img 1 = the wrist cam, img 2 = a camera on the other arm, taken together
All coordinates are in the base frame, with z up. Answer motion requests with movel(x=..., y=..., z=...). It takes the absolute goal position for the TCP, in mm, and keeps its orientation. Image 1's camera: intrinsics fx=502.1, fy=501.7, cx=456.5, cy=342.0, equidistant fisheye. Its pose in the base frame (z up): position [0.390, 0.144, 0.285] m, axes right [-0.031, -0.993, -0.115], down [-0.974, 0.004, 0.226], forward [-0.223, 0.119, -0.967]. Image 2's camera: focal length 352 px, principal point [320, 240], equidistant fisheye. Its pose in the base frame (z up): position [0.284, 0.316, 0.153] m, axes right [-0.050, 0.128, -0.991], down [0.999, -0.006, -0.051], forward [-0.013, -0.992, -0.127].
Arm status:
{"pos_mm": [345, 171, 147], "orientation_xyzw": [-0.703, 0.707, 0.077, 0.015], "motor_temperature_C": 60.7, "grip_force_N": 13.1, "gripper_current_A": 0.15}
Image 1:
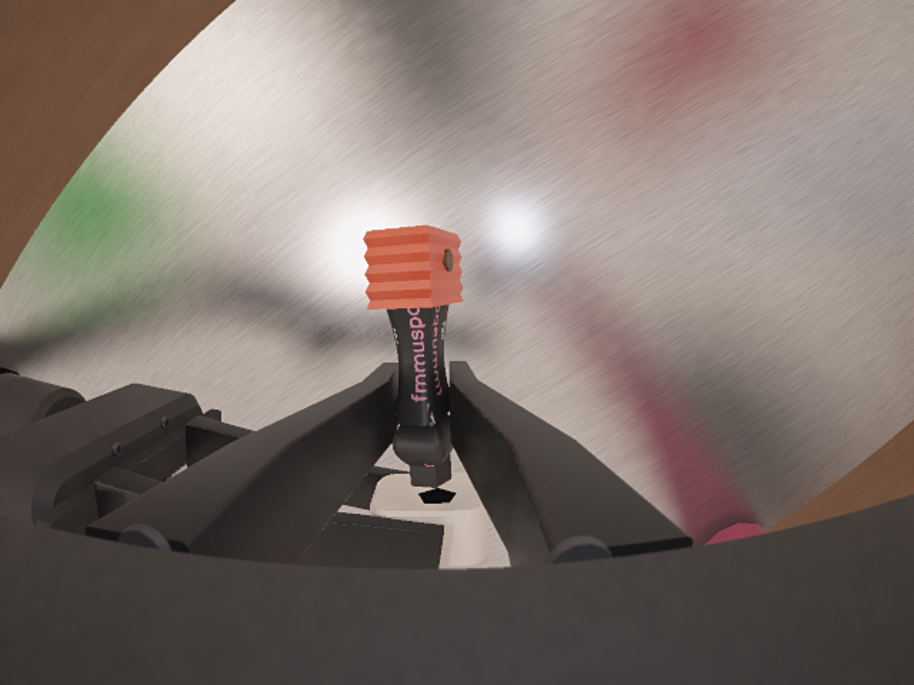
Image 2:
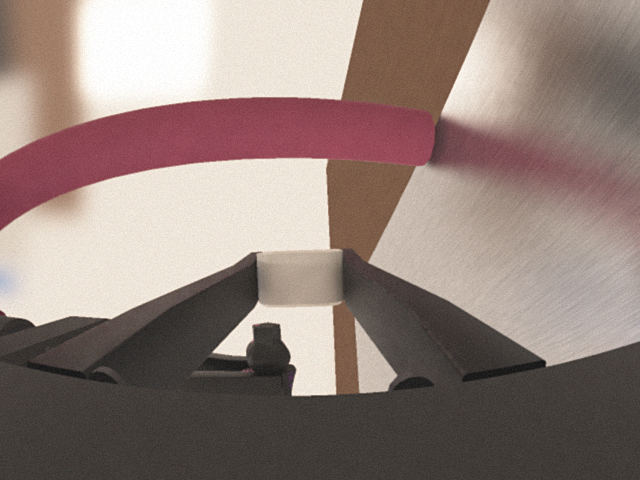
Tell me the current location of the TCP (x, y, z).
[345, 171, 147]

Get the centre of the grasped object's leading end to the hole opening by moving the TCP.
movel(x=333, y=171, z=136)
